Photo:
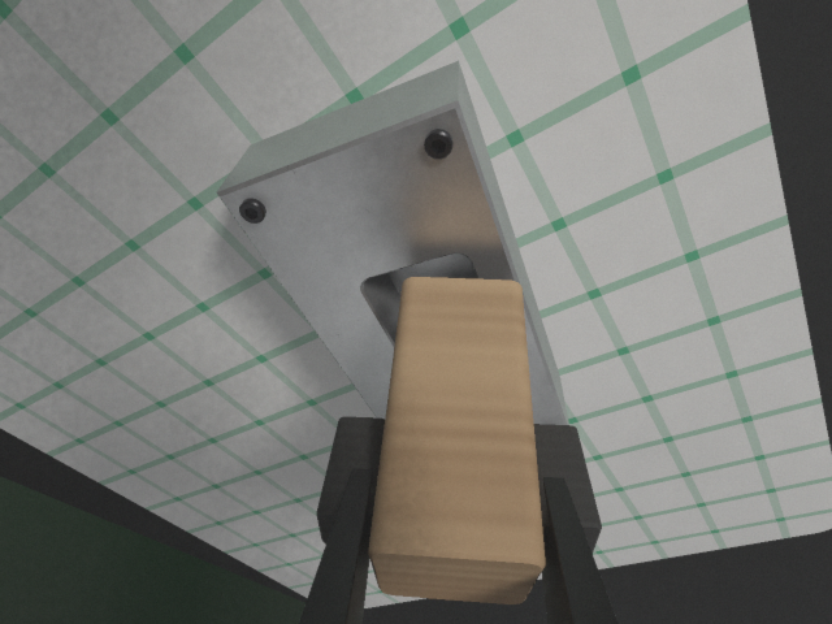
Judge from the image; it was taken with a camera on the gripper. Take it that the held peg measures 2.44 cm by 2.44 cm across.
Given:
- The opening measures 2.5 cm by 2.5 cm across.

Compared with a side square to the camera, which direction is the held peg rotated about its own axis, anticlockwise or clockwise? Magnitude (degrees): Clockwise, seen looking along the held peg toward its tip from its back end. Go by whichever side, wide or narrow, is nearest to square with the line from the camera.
clockwise, 2°
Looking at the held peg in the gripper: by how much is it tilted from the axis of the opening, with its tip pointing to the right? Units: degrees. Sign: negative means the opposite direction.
1
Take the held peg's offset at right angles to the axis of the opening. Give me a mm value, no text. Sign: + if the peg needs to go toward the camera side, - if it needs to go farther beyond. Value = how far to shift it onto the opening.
-2.3
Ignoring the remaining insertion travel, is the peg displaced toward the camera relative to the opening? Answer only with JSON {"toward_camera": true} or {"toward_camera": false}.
{"toward_camera": true}
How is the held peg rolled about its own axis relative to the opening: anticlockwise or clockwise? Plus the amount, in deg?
clockwise, 21°
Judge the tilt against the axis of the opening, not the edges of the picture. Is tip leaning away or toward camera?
toward
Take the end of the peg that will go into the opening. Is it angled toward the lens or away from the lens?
Toward the lens
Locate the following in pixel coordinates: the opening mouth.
x=430, y=309
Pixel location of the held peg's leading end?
x=459, y=316
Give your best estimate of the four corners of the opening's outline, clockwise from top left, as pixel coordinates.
x=357, y=282, x=465, y=251, x=499, y=334, x=401, y=357
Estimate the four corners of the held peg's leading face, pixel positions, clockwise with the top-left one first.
x=404, y=276, x=520, y=280, x=507, y=351, x=408, y=346
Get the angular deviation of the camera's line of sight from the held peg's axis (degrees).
49°
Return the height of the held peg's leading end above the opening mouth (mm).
4.6 mm
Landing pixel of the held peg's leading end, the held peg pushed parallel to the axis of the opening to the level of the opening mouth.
x=459, y=302
